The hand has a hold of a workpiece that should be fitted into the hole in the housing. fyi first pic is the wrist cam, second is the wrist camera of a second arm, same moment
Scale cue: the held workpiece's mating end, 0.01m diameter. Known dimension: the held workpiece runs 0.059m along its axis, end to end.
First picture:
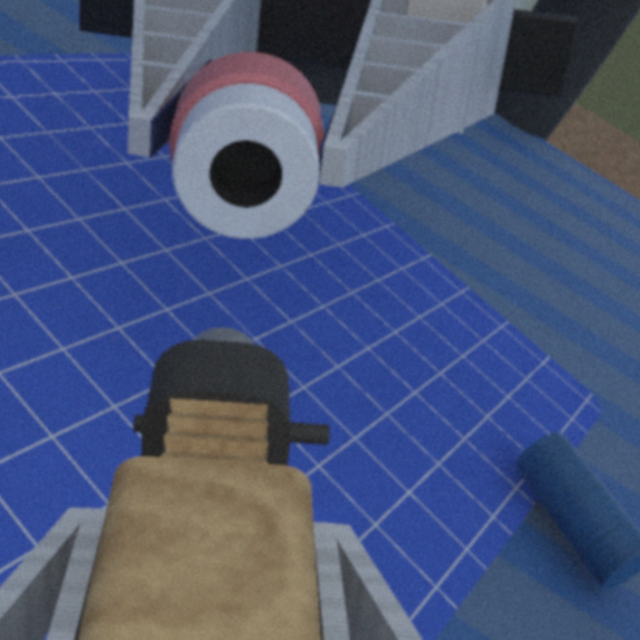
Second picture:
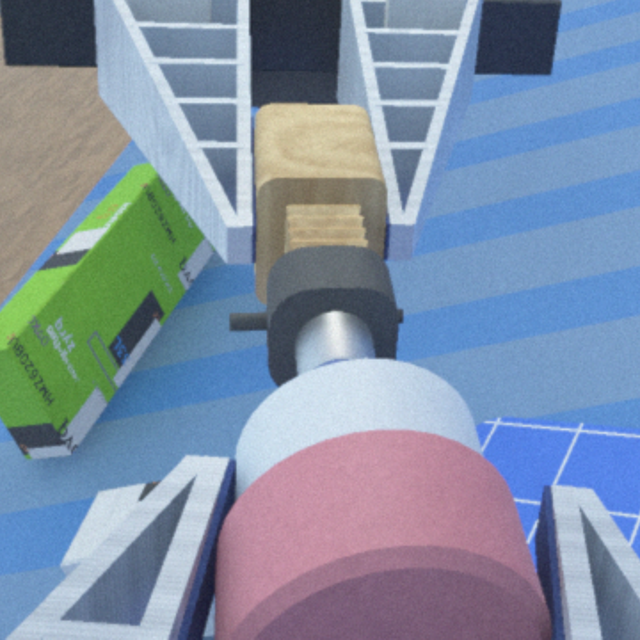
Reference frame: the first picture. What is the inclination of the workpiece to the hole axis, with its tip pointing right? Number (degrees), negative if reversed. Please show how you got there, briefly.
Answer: Tip at (222, 357)
30 mm back along its center line: (209, 525)
If it were straight, that would be at (209, 525)
The difference has a component of 0.0 px right
At about 9.67 px/mm, that's 0.0 / 9.67 = 0.0 mm
Its tail end leans asin(0.0 / 30) = 0° that way
Answer: 0

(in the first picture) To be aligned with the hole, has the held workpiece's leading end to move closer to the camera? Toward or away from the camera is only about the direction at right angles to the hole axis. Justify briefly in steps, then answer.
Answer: The first picture: tip at (222, 357), hole at (246, 174)
The second picture: tip at (339, 389), hole at (357, 452)
Let g be the gap along the axis, d the offset away from the first picture's camera, and s the offset to the right in the first picture
s ≈ -1.6 mm
In the first picture it looks 24.5 mm out along the axis: 0.4 g + 0.92 d + 0.01 s = 24.5
In the second picture it looks 7.7 mm out along the axis: 0.69 g - 0.71 d + 0.13 s = 7.7
Solving: g = 26.9 mm, d = 15.0 mm
Answer: Yes

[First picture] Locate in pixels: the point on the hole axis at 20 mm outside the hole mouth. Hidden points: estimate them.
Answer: (242, 234)

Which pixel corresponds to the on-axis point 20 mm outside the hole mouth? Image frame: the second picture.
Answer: (339, 323)

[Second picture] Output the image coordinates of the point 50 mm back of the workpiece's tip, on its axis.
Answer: (313, 188)

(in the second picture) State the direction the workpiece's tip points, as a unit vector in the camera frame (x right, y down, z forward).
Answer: [0.19, 0.43, -0.88]

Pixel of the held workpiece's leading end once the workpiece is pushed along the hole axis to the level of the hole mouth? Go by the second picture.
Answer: (362, 566)

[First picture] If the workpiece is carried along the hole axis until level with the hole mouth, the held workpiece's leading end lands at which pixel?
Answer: (230, 260)

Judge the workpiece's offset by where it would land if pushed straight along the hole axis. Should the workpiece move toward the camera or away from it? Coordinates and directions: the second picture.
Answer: toward

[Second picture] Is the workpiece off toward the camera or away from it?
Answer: away
